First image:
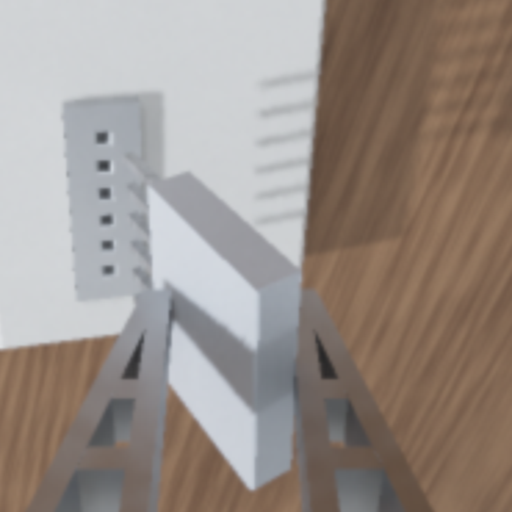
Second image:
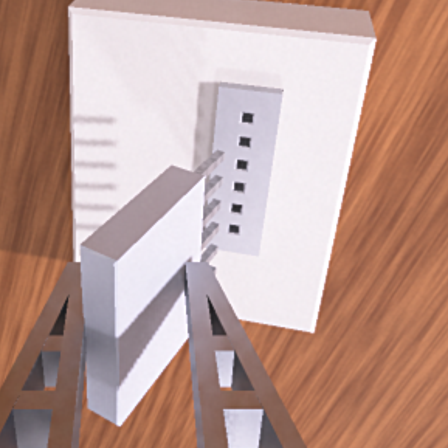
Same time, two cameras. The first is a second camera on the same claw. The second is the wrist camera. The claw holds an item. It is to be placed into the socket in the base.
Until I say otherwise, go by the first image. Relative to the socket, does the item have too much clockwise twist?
No.
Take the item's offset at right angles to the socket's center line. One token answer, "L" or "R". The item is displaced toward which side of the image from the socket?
R
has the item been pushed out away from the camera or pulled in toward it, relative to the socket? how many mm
pulled in toward the camera, 2.0 mm
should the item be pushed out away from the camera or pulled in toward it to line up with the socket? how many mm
pushed out away from the camera, 2.0 mm
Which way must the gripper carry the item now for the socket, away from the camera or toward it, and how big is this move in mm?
Away from the camera, 2.0 mm.
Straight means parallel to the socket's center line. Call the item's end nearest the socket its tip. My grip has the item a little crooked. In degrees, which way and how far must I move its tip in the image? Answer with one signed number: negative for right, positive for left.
-20°
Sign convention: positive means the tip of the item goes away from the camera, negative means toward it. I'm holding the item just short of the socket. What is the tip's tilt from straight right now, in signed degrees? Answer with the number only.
-2
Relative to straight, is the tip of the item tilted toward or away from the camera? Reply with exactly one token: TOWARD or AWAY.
TOWARD
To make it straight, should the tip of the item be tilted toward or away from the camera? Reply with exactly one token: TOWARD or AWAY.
AWAY
